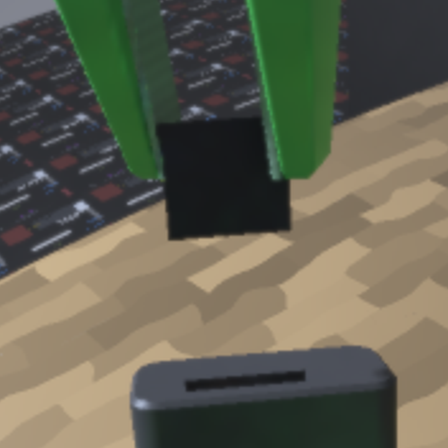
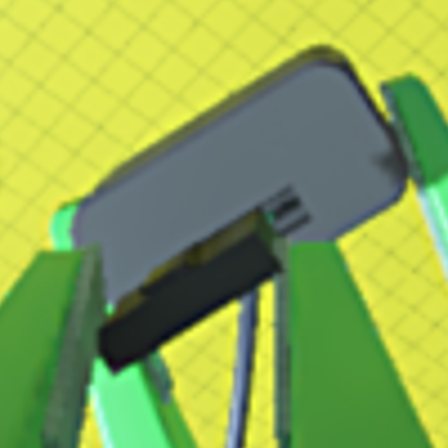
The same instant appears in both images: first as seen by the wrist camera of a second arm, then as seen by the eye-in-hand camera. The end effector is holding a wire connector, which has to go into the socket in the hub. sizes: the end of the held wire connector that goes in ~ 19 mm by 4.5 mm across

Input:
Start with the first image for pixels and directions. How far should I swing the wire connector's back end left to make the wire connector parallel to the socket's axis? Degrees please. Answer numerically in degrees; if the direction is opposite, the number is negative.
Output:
-1

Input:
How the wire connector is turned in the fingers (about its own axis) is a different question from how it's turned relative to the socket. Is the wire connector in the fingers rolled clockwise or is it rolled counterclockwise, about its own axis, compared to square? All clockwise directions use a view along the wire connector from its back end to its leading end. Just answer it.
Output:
Counterclockwise

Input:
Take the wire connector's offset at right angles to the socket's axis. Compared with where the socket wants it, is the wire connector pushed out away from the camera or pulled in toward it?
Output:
Pushed out

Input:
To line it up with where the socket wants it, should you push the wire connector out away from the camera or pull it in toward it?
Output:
Pull in
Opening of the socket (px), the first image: (246, 380)
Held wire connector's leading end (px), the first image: (229, 234)
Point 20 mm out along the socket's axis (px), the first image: (239, 256)
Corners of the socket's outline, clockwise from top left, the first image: (184, 380), (305, 370), (310, 380), (185, 391)
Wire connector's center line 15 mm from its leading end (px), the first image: (223, 137)
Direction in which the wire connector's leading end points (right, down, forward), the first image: [0.04, 0.95, 0.31]
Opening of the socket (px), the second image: (236, 242)
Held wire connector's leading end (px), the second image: (201, 268)
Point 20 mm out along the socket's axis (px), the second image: (227, 279)
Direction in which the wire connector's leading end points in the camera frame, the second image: [0.01, -0.08, 1.00]
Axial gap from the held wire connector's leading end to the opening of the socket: 23.0 mm
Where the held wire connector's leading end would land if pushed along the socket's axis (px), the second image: (215, 227)
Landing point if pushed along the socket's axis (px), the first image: (237, 375)

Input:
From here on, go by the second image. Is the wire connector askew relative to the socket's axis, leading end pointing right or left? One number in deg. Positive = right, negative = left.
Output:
1

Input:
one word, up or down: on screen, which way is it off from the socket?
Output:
up
